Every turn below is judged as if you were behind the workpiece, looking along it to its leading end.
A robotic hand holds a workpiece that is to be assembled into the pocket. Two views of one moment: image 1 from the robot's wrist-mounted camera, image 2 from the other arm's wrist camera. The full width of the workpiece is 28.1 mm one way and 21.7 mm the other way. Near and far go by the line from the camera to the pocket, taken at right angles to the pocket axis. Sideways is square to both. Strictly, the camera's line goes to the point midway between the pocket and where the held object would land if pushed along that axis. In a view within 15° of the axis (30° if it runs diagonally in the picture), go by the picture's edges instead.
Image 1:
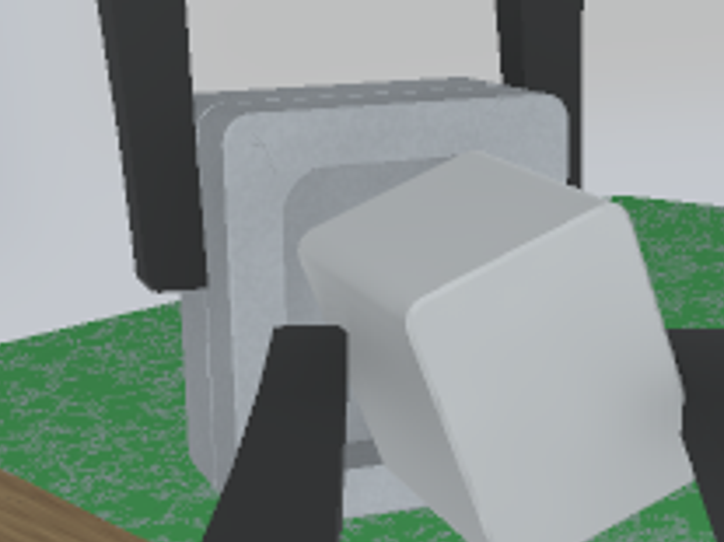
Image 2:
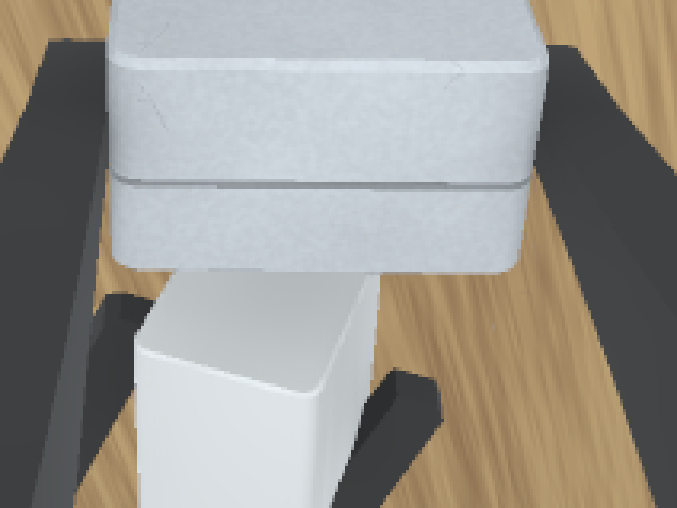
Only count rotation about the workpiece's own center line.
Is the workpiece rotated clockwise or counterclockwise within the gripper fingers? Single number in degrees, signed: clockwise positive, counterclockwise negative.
-22

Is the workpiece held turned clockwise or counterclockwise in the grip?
counterclockwise
